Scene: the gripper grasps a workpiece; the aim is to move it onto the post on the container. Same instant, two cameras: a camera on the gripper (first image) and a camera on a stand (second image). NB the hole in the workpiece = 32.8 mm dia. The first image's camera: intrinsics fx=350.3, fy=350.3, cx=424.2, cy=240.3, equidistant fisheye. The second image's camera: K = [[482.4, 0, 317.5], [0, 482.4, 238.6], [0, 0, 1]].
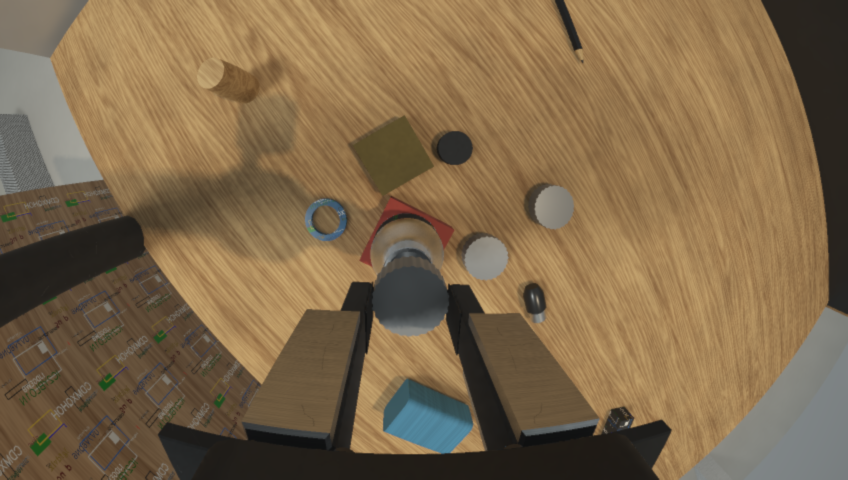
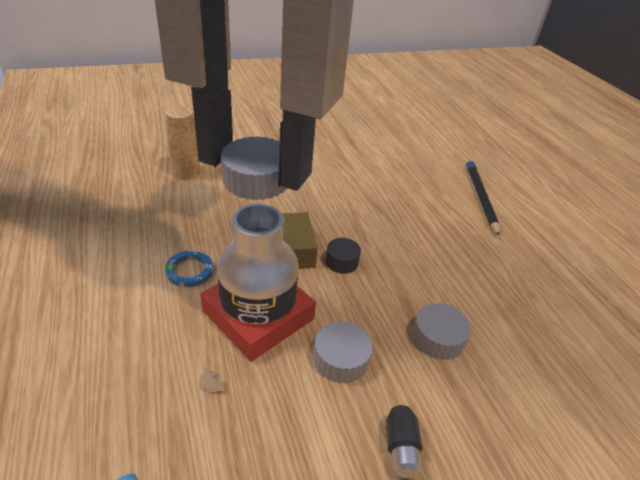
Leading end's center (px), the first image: (409, 290)
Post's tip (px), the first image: (408, 272)
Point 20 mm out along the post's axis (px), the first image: (409, 282)
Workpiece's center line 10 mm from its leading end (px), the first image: (410, 297)
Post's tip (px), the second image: (258, 218)
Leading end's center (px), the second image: (257, 179)
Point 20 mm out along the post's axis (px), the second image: (257, 191)
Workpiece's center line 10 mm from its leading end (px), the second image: (256, 164)
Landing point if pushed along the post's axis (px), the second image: (257, 219)
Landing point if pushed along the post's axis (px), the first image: (408, 273)
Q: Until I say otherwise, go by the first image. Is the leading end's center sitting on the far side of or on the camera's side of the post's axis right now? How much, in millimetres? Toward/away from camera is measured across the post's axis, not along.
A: 1 mm to the far side
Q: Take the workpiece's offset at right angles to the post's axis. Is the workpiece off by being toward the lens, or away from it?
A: Away from the lens, 1 mm.
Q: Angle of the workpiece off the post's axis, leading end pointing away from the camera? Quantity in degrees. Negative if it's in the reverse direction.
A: -2
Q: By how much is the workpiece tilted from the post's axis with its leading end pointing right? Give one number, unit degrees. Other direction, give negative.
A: 0
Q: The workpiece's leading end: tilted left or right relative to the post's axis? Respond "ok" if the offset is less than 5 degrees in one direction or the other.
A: ok
